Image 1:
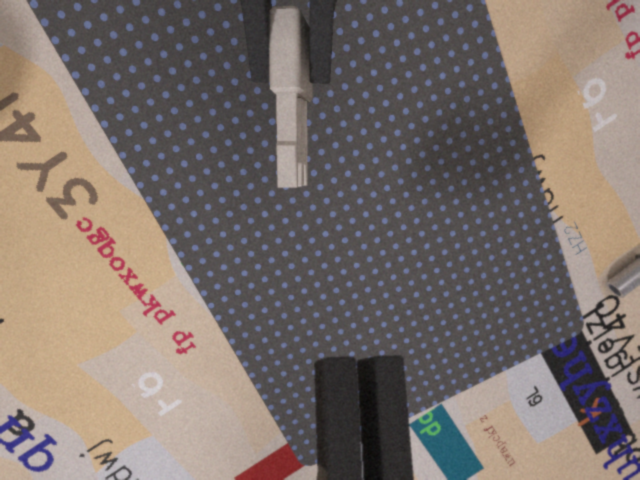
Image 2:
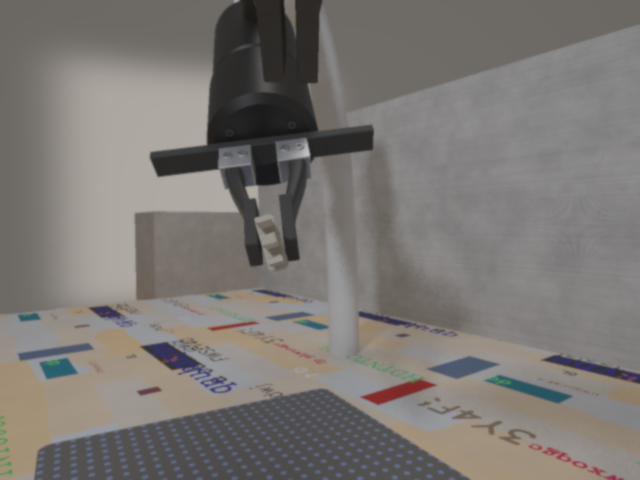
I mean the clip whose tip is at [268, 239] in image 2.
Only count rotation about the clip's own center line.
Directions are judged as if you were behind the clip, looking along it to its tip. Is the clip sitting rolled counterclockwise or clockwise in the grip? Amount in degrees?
8.9° clockwise

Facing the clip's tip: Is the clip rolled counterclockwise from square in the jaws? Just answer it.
yes

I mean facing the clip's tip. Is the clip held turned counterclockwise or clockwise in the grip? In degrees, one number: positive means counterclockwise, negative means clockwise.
8.9
